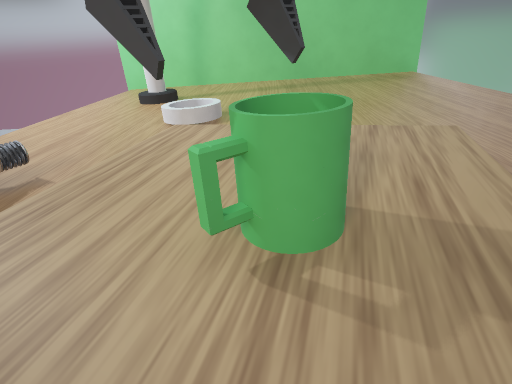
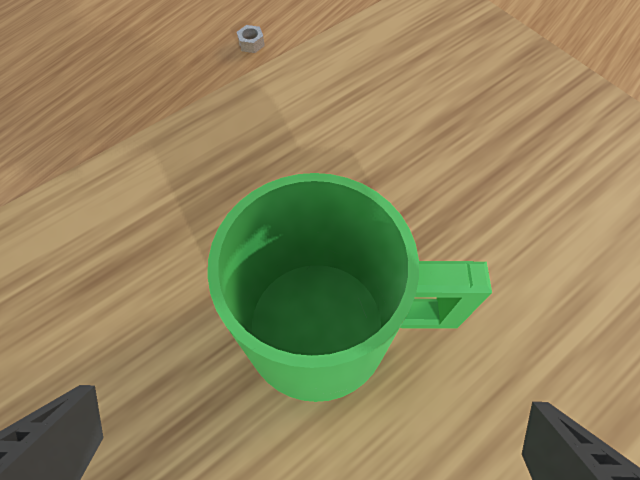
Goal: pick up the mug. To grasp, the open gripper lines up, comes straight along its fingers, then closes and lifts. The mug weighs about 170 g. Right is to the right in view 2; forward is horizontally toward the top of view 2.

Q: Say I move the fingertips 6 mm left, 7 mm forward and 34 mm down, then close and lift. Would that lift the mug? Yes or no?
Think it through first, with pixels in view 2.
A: Open fingertips: (133, 399) and (455, 411)
Their height above the table: 66 mm
Way in: clear.
Between the pads: nothing. They close 6 mm to the side of it.
Answer: No
